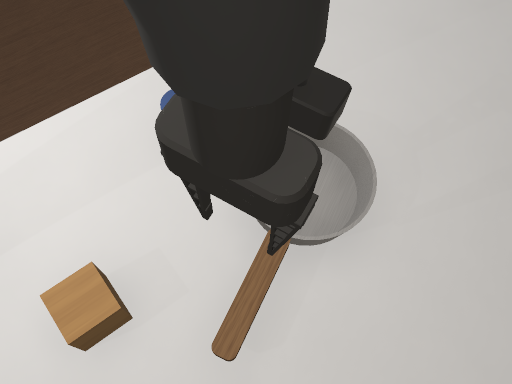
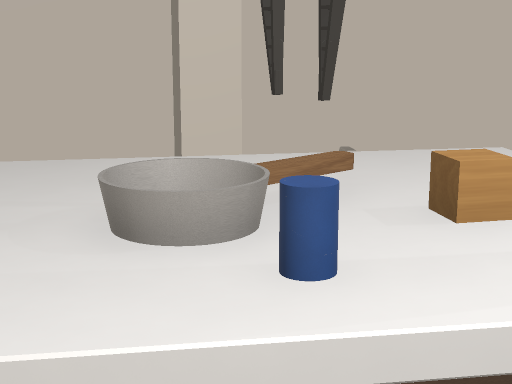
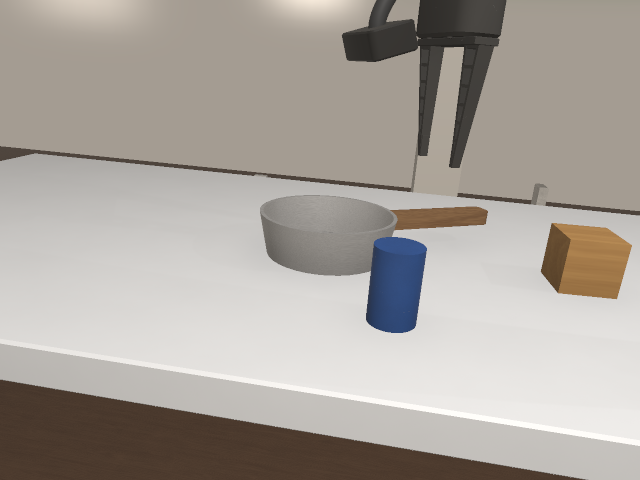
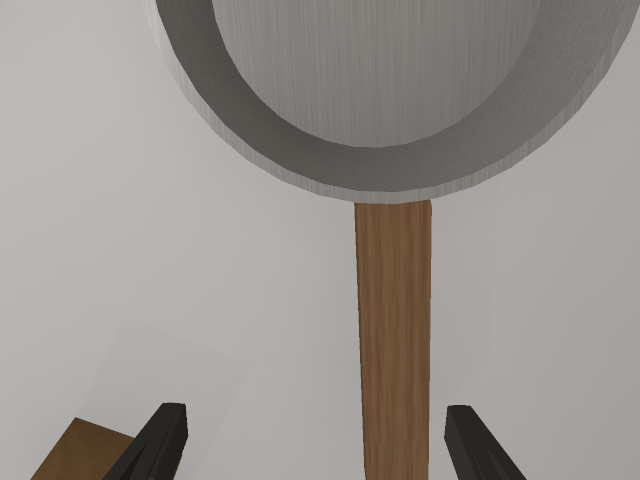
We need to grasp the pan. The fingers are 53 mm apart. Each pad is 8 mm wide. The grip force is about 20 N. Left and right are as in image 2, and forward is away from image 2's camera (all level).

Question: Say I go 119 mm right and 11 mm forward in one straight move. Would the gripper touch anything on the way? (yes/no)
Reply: no
